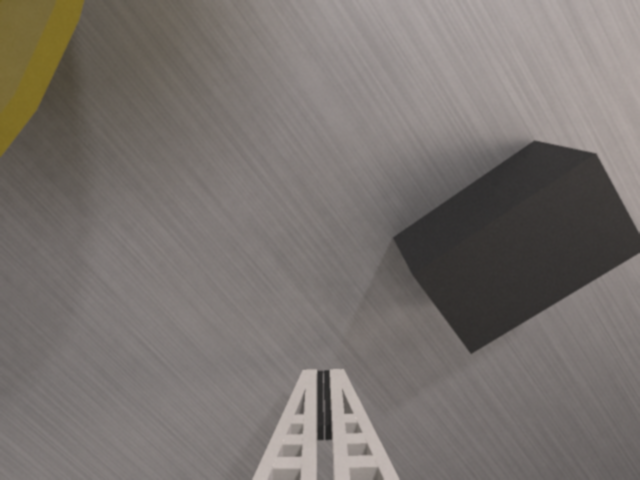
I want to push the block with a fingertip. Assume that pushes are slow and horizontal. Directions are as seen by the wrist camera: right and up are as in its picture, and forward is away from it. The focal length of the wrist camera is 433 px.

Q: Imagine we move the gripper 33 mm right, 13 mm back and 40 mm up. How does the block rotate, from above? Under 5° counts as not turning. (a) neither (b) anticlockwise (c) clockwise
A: c

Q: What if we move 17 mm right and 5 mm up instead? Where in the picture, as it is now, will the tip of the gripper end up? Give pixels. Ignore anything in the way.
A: (381, 360)

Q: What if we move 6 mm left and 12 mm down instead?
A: (304, 418)
